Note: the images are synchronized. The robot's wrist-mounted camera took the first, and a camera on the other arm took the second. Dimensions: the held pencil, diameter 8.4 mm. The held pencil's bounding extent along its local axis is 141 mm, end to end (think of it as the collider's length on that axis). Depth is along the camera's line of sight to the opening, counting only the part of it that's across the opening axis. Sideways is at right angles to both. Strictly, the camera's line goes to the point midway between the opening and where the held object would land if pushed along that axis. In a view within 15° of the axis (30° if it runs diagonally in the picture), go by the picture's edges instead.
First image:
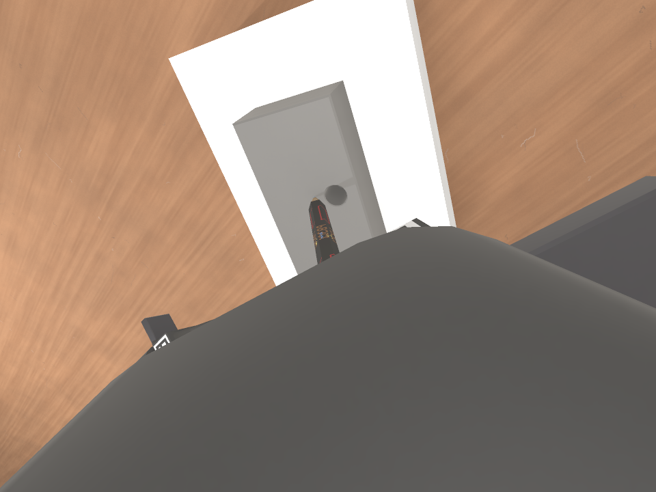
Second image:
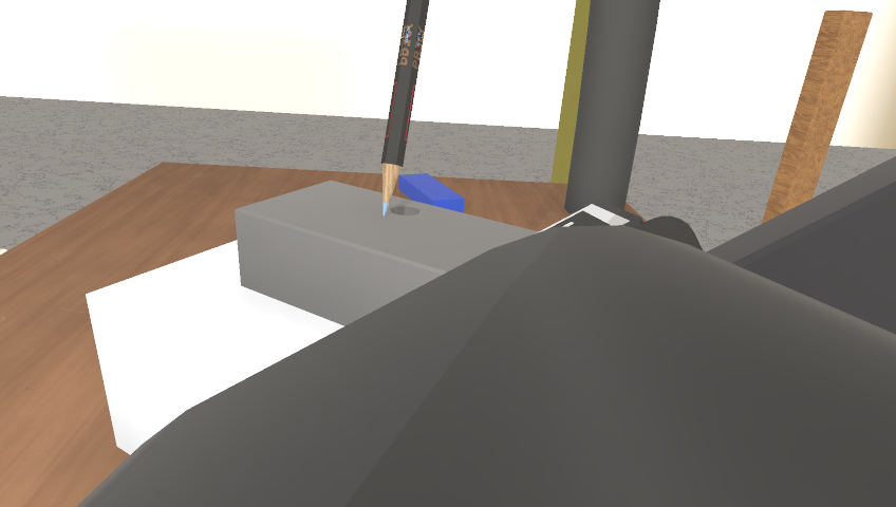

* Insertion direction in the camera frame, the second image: [-0.06, 0.92, 0.39]
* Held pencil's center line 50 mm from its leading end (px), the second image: [404, 83]
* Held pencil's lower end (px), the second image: [383, 215]

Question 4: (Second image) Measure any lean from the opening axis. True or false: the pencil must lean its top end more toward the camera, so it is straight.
True

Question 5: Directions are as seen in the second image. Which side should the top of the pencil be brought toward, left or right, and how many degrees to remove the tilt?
Left, 7°

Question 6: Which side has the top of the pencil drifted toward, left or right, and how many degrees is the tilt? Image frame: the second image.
Right, 7°
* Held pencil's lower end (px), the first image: [314, 197]
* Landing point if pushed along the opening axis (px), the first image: [314, 196]
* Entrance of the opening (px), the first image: [335, 195]
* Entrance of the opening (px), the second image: [405, 210]
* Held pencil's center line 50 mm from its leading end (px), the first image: [321, 228]
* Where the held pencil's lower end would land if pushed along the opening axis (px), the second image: [383, 216]
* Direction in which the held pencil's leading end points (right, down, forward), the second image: [-0.16, 0.99, 0.04]

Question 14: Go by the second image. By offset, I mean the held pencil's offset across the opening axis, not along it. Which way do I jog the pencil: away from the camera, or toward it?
away

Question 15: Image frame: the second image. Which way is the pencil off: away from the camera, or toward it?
toward
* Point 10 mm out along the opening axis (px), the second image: [406, 185]
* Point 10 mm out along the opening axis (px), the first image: [331, 204]

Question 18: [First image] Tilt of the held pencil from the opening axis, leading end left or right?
Left

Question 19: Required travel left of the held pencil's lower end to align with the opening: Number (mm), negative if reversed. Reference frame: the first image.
-10

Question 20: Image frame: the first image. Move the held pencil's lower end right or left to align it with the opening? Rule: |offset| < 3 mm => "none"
Right
